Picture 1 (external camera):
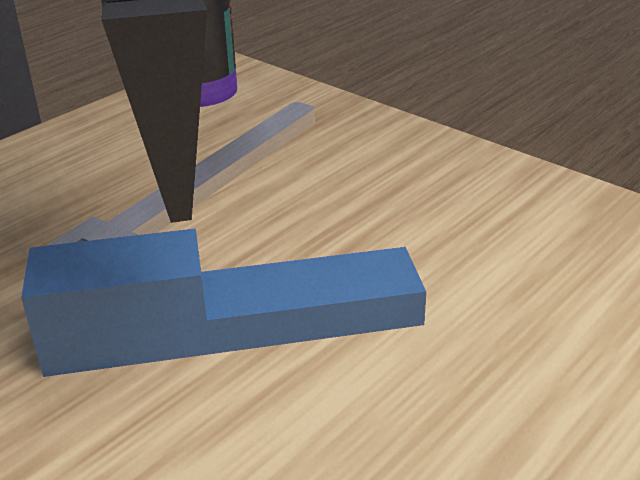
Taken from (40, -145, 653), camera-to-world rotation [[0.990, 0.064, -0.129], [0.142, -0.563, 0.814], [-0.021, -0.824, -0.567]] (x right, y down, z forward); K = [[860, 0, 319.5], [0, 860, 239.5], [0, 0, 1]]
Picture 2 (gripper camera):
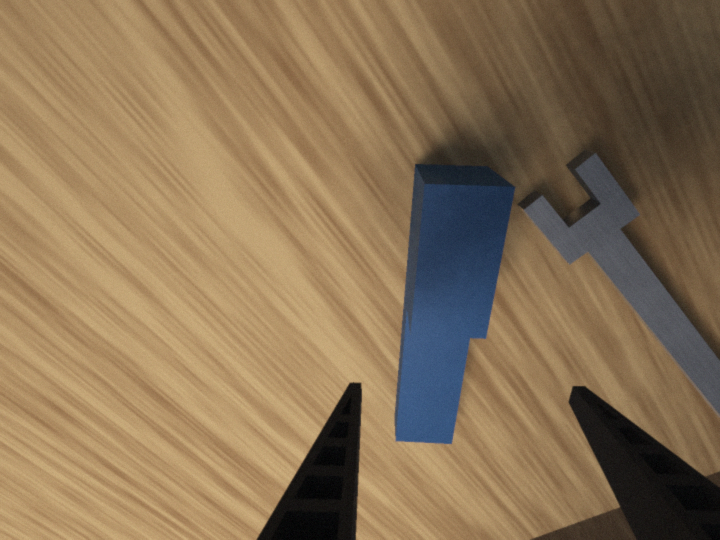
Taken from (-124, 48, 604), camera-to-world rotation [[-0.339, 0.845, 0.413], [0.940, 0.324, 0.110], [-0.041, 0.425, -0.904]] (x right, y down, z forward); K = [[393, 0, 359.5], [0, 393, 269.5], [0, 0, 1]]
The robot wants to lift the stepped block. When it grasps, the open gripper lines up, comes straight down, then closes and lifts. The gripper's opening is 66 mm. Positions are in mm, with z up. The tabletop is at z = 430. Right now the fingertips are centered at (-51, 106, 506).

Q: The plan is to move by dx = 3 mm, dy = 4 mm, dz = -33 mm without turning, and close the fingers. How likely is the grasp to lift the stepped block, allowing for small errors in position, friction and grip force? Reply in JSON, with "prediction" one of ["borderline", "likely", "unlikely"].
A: {"prediction": "unlikely"}
